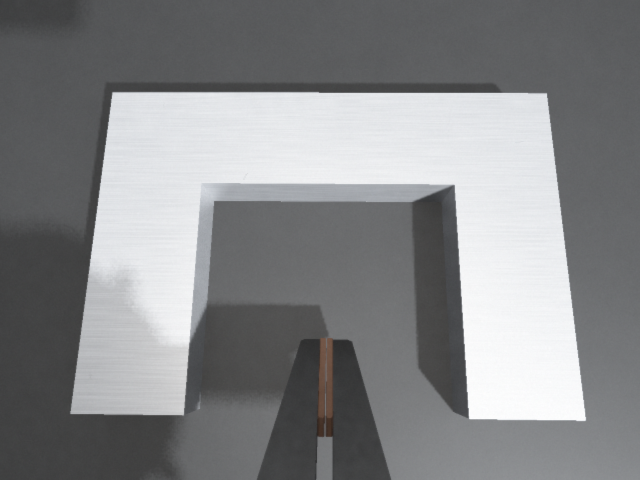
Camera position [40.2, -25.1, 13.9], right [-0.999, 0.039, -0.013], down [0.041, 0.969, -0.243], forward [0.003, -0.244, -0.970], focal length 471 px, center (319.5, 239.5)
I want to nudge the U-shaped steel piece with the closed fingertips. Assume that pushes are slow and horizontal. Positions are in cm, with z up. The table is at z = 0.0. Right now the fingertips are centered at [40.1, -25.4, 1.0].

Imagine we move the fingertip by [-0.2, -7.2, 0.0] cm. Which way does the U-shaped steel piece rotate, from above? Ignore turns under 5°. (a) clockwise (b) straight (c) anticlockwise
b
